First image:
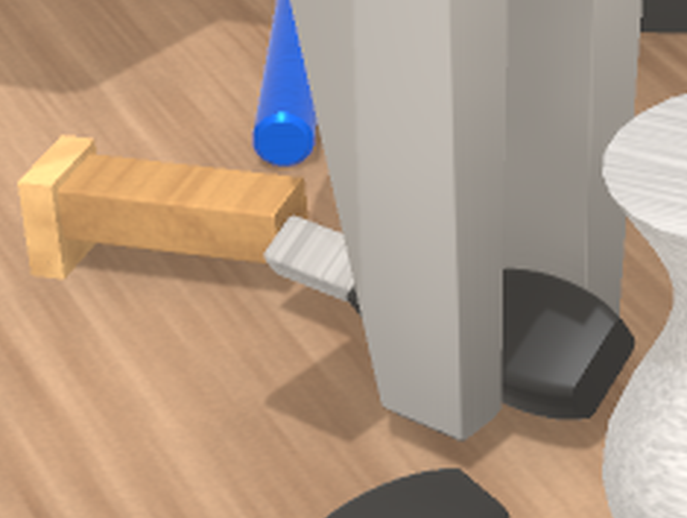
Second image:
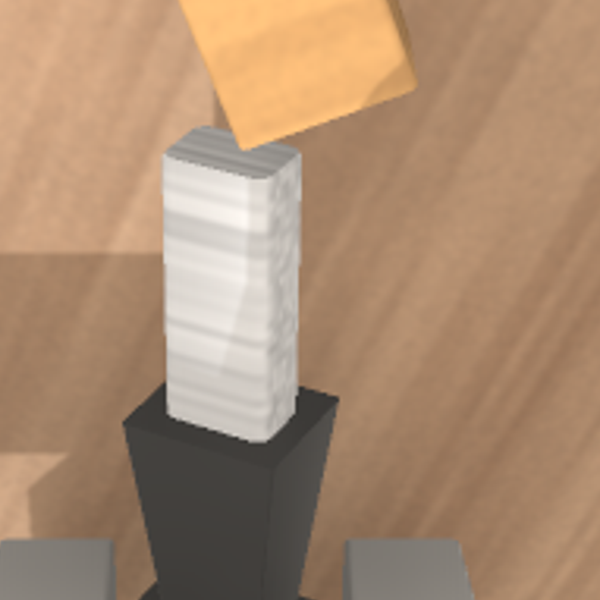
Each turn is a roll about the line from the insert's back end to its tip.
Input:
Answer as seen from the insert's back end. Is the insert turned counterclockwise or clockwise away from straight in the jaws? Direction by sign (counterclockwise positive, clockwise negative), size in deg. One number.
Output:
29
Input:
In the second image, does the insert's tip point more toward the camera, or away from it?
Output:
toward
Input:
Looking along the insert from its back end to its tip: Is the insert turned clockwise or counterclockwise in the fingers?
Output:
counterclockwise
